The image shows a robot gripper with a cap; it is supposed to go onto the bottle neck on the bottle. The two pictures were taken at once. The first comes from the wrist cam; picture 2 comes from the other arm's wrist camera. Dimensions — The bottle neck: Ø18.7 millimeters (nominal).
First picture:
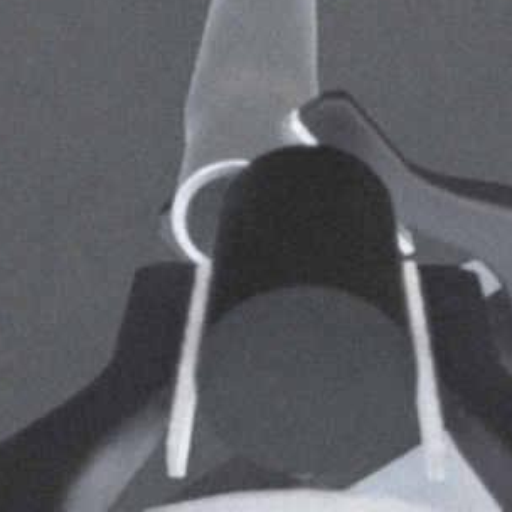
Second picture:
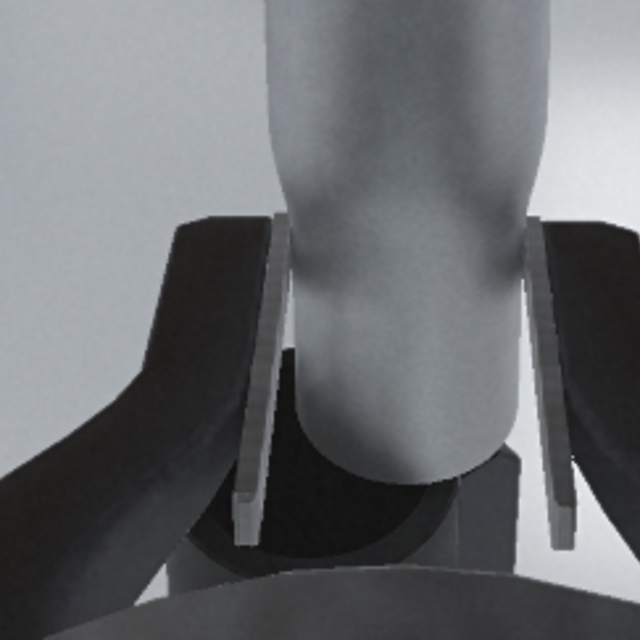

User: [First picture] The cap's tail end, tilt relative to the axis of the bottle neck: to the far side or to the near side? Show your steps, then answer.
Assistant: If it were straight, the cap would be seen about 36° from end-on
It's seen about 33° from end-on
Its tail end leans 36 - 33 = 3° to the near side, so its leading end points to the far side
Answer: near side

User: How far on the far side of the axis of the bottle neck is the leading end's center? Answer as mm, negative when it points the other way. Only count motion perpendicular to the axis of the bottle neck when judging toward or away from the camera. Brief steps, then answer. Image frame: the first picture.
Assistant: The first picture: leading end at (307, 221), bottle neck at (239, 221)
The second picture: leading end at (312, 453), bottle neck at (407, 398)
Let g be the gap along the axis, d the offset away from the first picture's camera, and s the offset to the right in the first picture
s ≈ 9.3 mm
In the first picture it looks -1.0 mm out along the axis: 0.58 g + 0.81 d - 0.05 s = -1.0
In the second picture it looks -7.7 mm across the axis (right is positive): 0.66 d - 0.75 s = -7.7
Solving: g = 0.6 mm, d = -1.1 mm
Answer: -1.1
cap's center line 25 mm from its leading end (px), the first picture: (306, 351)
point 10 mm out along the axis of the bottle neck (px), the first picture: (234, 269)
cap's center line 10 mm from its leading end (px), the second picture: (312, 546)
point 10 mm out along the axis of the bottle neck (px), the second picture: (407, 492)
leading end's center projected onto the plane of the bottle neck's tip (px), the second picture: (312, 447)
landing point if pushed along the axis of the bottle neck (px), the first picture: (307, 218)

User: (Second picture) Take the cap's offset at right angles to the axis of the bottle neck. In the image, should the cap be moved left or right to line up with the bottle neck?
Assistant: Right

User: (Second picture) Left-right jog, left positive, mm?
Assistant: -7.9 mm
